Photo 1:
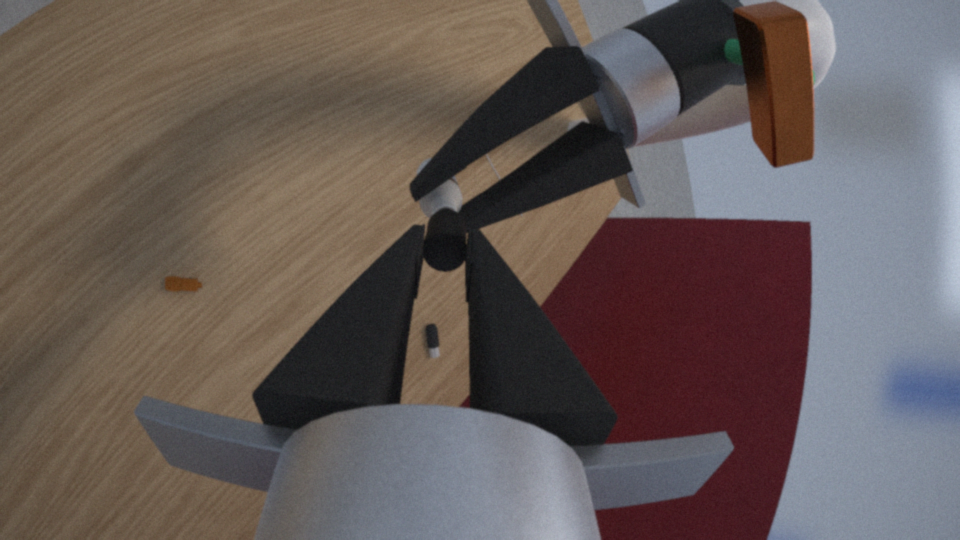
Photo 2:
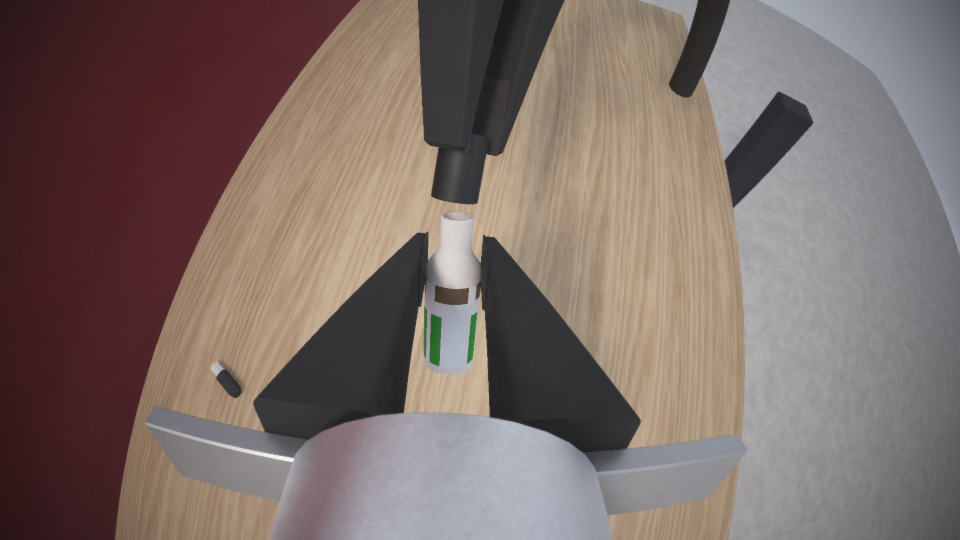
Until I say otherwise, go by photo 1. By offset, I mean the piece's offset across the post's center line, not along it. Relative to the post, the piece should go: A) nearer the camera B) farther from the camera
A
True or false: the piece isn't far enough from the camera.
False
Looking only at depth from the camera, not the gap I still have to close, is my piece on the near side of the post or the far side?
It's on the far side.
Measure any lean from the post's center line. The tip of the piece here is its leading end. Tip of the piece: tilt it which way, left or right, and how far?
8° to the left
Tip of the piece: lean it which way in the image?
Left
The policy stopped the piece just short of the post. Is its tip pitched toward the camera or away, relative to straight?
Its tip is pitched away from the camera.
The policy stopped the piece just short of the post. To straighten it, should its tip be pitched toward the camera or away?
Its tip should be pitched toward the camera.
